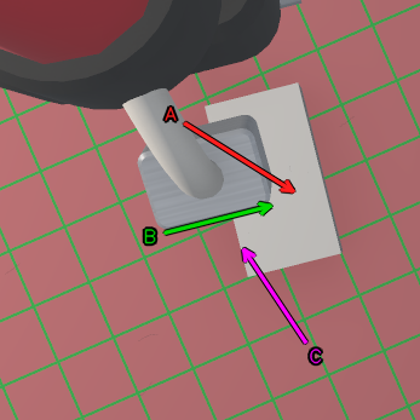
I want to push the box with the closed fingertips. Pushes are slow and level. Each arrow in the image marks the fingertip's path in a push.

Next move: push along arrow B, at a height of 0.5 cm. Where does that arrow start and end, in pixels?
From [165, 232] to [270, 206]

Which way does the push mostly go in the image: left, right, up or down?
right

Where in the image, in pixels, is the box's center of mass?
[275, 180]

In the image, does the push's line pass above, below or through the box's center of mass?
Below it

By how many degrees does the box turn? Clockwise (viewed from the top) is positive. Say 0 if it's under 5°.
-19
